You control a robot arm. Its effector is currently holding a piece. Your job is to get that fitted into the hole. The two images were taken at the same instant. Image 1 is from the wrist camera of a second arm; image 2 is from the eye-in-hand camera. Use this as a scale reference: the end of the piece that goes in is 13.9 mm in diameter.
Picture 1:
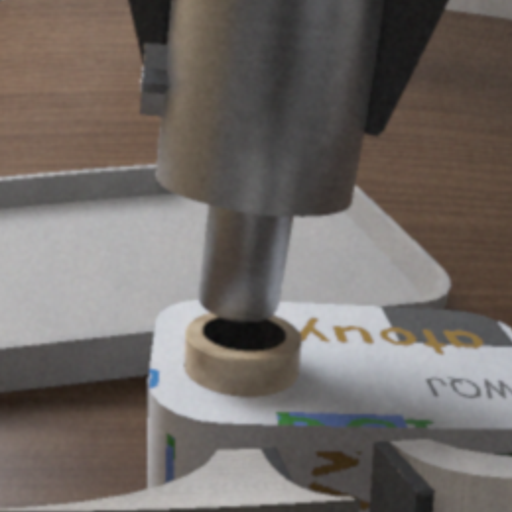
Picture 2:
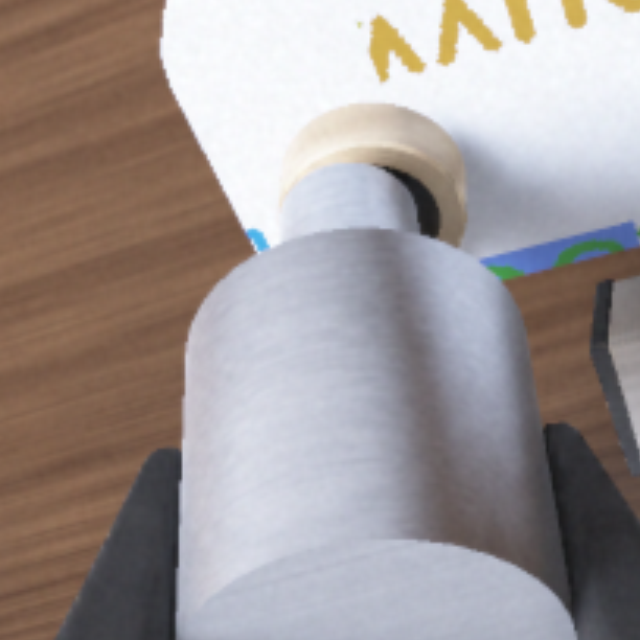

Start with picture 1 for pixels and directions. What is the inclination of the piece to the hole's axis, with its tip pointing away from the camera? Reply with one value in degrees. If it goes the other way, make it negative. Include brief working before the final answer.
Tip at (237, 304)
30 mm back along its center line: (261, 131)
If it were straight, that would be at (248, 129)
The difference has a component of 0.4 px toward the camera
At about 1.07 px/mm, that's 0.4 / 1.07 = 0.4 mm
Its tail end leans asin(0.4 / 30) = 1° that way, so its tip points away from the camera
Answer: 1
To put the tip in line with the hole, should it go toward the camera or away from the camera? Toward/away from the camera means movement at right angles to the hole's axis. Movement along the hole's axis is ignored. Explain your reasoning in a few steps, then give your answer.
Picture 1: tip at (237, 304), hole at (244, 332)
Picture 2: tip at (348, 216), hole at (371, 221)
Let g be the gap along the axis, d the offset away from picture 1's camera, and s the offset to the right in picture 1
s ≈ -1.4 mm
In picture 1 it looks 4.6 mm out along the axis: 0.9 g + 0.43 d = 4.6
In picture 2 it looks -0.5 mm out along the axis: 0.63 g - 0.75 d - 0.21 s = -0.5
Solving: g = 3.3 mm, d = 3.8 mm
Answer: toward
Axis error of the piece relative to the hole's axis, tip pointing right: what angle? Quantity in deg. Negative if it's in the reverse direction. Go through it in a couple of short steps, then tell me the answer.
Tip at (237, 304)
30 mm back along its center line: (261, 131)
If it were straight, that would be at (248, 129)
The difference has a component of 12.9 px right
At about 6.44 px/mm, that's 12.9 / 6.44 = 2.0 mm
Its tail end leans asin(2.0 / 30) = 4° that way, so its tip points left
Answer: -4
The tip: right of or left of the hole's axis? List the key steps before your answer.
Tip at (237, 304), hole at (244, 332)
Gap along the axis ≈ 3.3 mm
Pushed straight in, it lands at (236, 321)
Its miss has a component of 8.5 px left
Scale that way ≈ 5.9 px/mm
Offset = 8.5 / 5.9 = 1.4 mm
Answer: left
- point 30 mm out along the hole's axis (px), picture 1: (256, 155)
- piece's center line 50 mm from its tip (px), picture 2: (373, 612)
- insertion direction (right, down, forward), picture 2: [0.01, -0.77, 0.63]
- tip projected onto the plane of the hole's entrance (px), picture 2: (349, 195)
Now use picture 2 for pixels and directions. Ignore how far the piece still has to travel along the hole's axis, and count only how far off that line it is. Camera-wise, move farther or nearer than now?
Farther
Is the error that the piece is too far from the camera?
No
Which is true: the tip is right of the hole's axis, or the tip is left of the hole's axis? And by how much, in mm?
left, 2.4 mm
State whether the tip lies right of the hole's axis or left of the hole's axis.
left
